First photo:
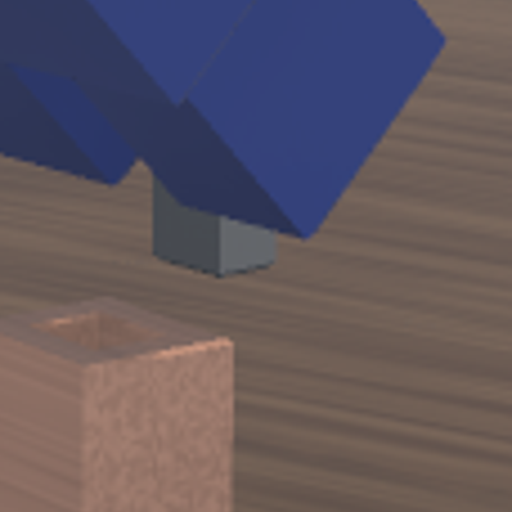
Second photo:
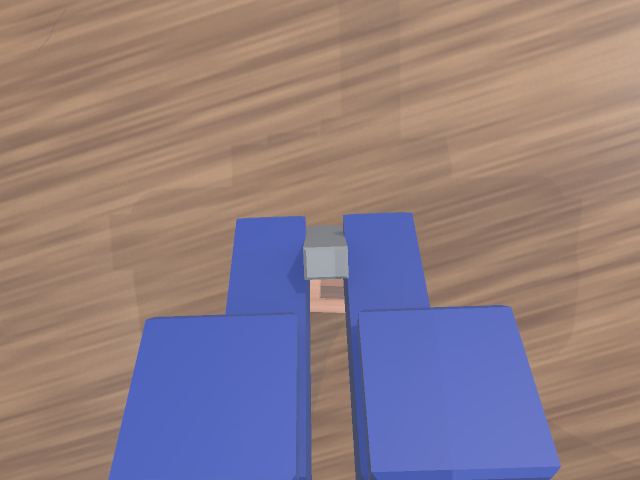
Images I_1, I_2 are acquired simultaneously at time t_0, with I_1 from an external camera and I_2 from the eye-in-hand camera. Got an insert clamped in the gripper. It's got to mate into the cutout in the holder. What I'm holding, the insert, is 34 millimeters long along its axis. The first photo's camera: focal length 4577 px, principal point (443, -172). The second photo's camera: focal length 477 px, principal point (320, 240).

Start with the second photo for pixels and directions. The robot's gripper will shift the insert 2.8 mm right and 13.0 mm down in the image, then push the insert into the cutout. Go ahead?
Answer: Not yet. Twist the insert 4° clockwise, as seen from its rear end. Then make that move, and push it straight in.
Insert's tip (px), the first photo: (214, 265)
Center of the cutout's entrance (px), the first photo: (97, 330)
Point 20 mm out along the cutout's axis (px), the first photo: (98, 55)
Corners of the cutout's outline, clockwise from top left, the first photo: (32, 325), (98, 312), (161, 335), (95, 348)
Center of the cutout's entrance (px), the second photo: (336, 287)
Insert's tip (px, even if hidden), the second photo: (324, 236)
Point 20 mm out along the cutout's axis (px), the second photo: (338, 310)
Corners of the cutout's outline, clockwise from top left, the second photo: (321, 275), (352, 276), (351, 299), (320, 298)
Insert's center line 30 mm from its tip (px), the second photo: (325, 258)
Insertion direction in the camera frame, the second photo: [0.01, -0.14, 0.99]
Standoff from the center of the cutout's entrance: 2.2 mm
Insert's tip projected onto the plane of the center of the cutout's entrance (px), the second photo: (324, 235)
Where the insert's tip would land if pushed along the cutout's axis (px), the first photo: (214, 293)
